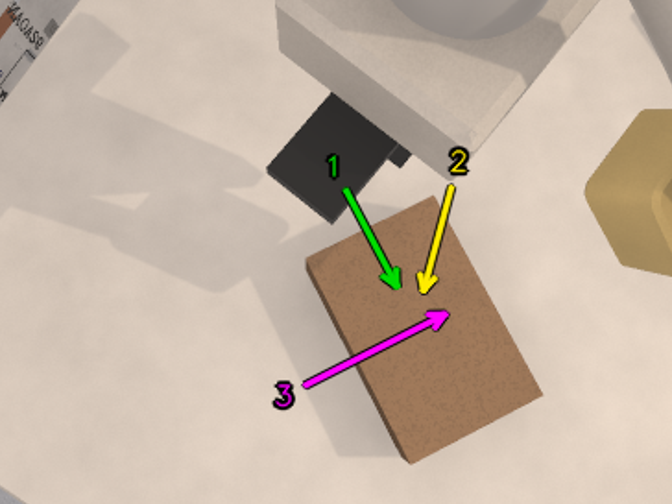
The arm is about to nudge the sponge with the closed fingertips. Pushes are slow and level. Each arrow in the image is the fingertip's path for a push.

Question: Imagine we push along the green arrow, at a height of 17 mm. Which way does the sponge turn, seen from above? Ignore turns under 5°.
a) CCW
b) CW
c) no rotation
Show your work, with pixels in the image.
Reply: The push goes from [346, 190] to [396, 286].
In the image, it goes mostly down.
The center of mass is at [417, 328].
The push's line passes through the center of mass.
Pushing down, through the center of mass, slides it with almost no turn.
Answer: c
